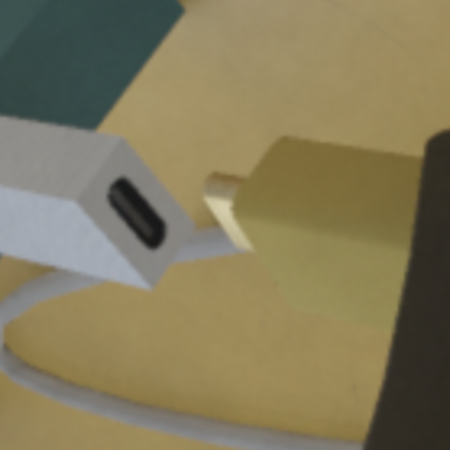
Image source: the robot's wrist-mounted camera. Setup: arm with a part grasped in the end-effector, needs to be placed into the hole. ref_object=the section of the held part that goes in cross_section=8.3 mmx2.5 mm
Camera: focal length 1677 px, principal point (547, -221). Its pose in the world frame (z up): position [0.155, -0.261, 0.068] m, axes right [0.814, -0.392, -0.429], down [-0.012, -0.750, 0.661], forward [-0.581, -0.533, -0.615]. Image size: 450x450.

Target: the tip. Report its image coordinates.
(227, 210)
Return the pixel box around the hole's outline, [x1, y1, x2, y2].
[107, 176, 167, 250]
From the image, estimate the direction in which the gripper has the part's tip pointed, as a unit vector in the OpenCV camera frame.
[-0.81, 0.01, 0.58]
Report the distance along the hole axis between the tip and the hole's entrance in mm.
11.6 mm
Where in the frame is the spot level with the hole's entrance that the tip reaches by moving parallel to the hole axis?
(134, 192)
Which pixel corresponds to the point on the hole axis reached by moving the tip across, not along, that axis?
(230, 232)
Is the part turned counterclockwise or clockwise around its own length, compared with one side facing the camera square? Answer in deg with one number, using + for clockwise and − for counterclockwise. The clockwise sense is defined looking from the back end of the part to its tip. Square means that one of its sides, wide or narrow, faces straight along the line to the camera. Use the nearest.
34.0
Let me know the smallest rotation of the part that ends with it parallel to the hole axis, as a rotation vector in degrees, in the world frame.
[0, 0, 0]
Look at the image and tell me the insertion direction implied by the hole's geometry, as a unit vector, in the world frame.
[-1.00, 0.00, 0.00]
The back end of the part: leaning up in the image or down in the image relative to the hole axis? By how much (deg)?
0.0 degrees
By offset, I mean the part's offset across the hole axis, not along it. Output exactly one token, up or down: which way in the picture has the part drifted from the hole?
up
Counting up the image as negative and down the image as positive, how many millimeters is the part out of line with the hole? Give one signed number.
-1.7 mm
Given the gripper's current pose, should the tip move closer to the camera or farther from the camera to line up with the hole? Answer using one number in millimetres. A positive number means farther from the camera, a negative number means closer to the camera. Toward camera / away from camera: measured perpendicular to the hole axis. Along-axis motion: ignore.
1.0
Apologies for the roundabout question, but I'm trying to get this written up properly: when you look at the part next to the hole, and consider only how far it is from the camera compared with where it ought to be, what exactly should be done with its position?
Move it farther from the camera
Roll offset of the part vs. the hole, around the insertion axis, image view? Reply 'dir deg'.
cw 4.8
